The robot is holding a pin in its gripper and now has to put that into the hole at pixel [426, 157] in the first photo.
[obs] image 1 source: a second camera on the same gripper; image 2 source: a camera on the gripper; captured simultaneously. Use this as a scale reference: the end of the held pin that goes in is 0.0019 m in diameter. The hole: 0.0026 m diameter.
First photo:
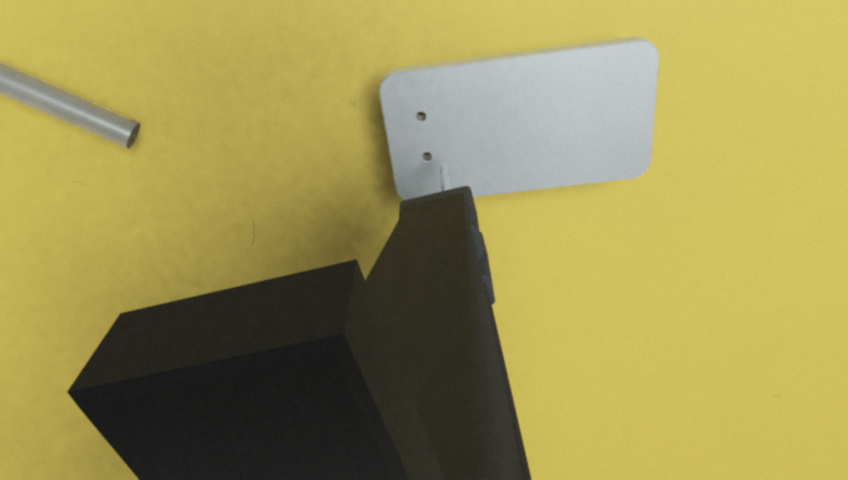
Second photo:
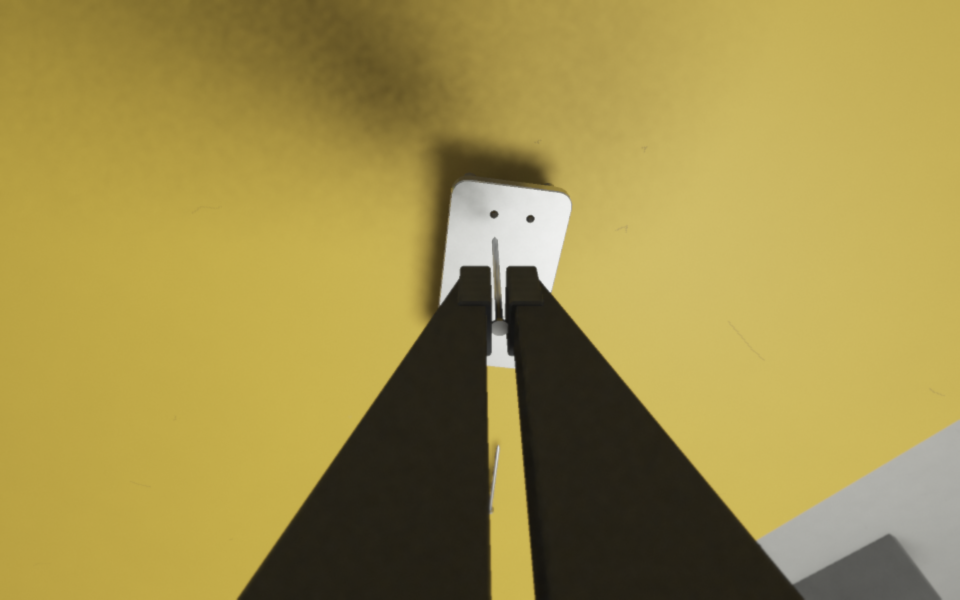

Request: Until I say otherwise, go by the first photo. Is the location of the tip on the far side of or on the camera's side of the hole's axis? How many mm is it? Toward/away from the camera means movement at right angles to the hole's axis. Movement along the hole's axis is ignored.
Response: Camera's side, 1.1 mm
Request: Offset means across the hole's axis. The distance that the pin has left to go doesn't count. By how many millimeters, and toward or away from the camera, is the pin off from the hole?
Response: 1.1 mm toward the camera.
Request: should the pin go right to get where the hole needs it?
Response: no
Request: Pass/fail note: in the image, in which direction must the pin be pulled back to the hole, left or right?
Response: Left
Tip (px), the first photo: x=443, y=162
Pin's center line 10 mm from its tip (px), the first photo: x=445, y=180
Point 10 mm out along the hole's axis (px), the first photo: x=426, y=173
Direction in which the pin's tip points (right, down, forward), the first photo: [0.00, -0.53, 0.85]
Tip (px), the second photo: x=494, y=236
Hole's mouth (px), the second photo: x=494, y=214
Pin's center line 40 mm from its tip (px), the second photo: x=498, y=310
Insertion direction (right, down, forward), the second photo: [0.00, -0.53, 0.85]
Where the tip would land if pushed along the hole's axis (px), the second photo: x=494, y=228
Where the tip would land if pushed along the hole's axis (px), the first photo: x=443, y=152
